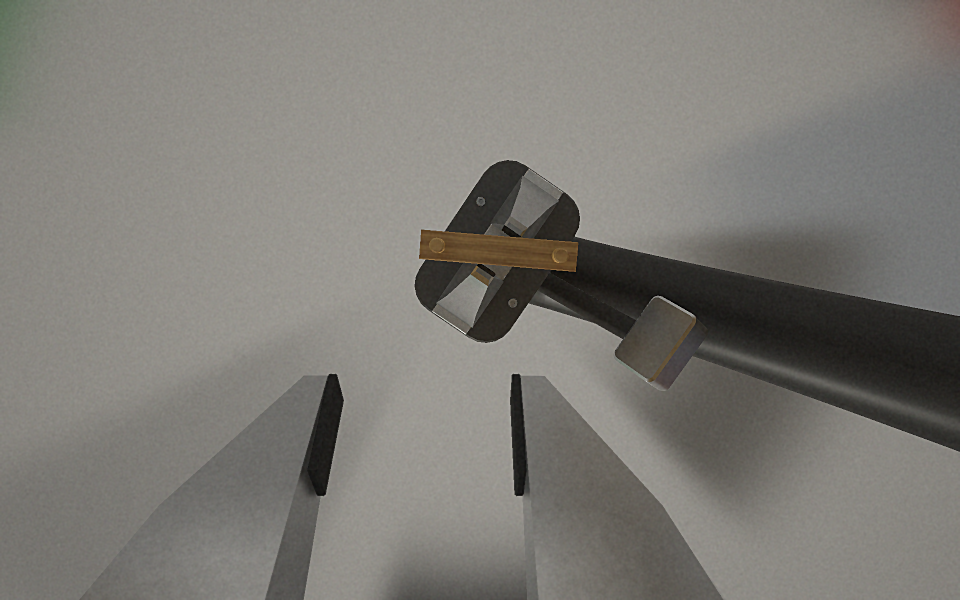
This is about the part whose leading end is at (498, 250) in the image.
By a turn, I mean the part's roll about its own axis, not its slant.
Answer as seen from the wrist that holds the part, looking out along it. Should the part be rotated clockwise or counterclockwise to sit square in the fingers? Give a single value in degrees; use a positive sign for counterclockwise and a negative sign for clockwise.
29.6

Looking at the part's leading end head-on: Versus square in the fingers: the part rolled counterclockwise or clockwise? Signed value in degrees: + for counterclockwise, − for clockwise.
29.6

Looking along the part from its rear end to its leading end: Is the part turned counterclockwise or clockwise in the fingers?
Clockwise

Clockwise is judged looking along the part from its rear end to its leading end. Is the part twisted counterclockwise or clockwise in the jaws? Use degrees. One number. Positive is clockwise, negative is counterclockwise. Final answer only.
29.6
